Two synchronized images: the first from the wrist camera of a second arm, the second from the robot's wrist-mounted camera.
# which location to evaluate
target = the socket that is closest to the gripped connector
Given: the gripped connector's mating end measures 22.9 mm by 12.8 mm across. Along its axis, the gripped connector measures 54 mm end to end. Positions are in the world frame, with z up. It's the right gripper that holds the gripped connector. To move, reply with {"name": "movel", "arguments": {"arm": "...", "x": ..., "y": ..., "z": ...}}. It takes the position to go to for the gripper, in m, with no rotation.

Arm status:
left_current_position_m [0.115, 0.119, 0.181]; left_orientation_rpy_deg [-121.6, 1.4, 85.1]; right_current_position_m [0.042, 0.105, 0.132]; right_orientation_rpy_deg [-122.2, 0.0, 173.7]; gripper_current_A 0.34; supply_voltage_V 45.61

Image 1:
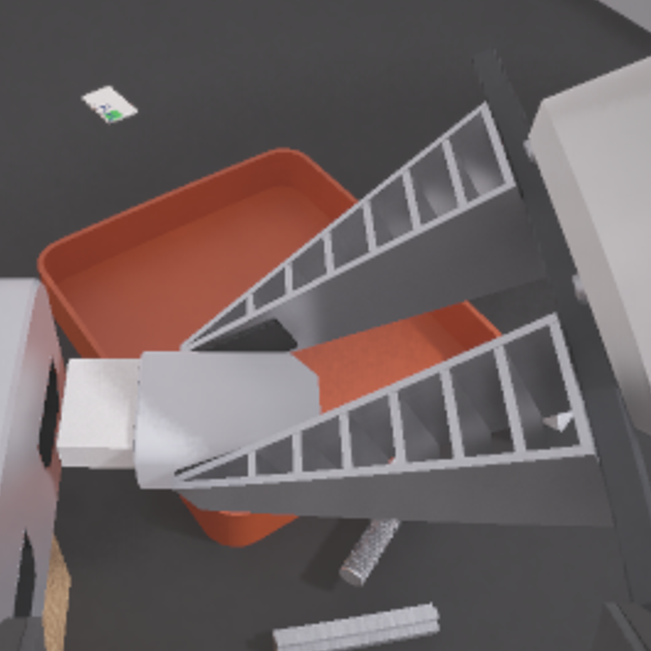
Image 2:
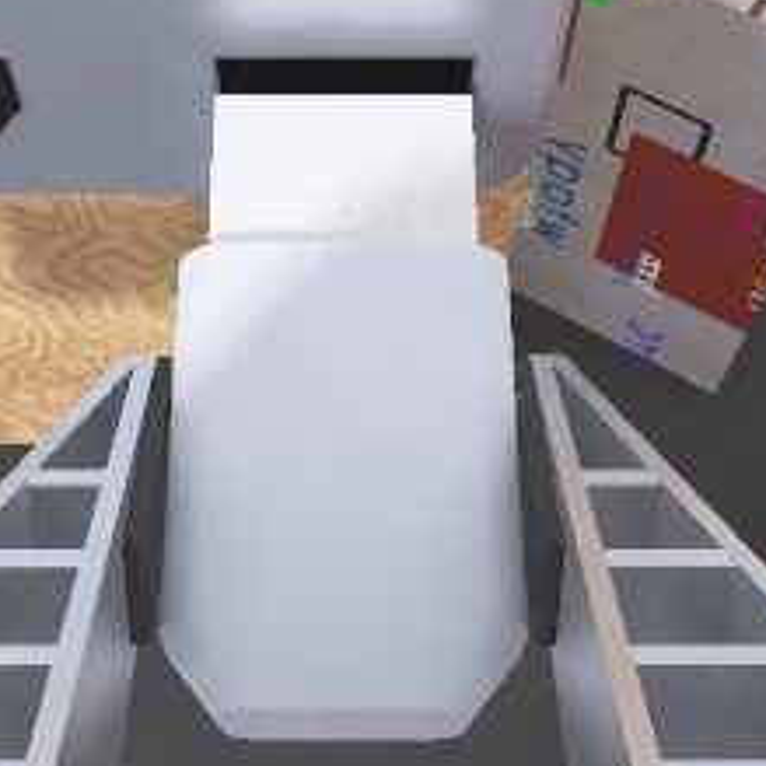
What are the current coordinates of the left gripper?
[0.115, 0.119, 0.181]
